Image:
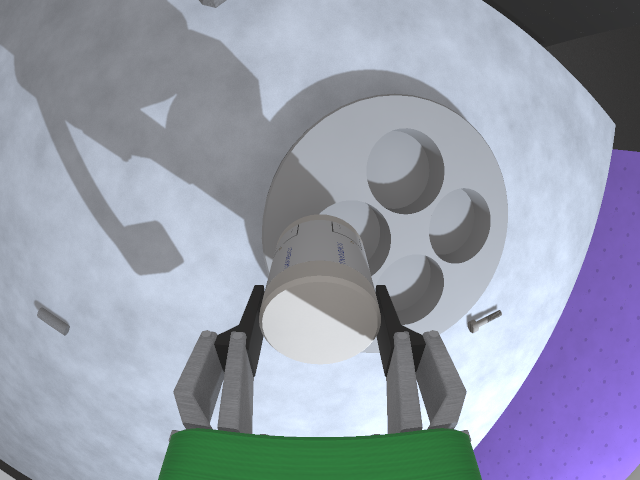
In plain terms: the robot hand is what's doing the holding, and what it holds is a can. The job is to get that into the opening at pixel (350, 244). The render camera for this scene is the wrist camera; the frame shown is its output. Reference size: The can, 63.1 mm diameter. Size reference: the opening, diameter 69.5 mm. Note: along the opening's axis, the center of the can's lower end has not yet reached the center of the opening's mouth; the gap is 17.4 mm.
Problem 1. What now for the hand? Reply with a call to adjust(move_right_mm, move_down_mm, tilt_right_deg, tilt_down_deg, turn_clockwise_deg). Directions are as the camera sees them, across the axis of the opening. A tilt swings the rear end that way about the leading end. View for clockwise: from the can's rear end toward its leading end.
adjust(26.4, -1.2, 8, -12, 0)
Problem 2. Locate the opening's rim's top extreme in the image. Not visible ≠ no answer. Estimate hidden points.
(351, 200)
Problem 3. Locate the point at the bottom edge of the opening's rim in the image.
(348, 284)
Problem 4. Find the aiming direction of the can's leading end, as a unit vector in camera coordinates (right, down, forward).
[0.00, -0.46, 0.89]
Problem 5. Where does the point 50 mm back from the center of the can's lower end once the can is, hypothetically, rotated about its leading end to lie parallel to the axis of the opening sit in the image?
(332, 281)
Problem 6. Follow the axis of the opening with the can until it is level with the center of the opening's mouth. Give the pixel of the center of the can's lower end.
(316, 246)
